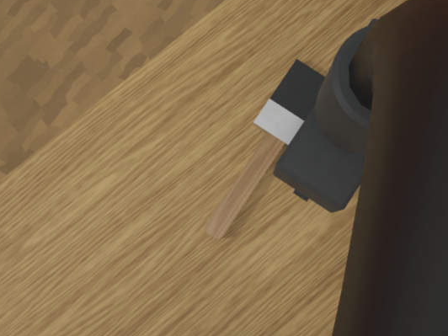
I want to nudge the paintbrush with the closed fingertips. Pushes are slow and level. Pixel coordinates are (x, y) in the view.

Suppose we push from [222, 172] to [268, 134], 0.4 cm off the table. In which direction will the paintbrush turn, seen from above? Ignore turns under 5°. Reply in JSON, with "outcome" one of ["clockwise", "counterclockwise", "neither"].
{"outcome": "neither"}
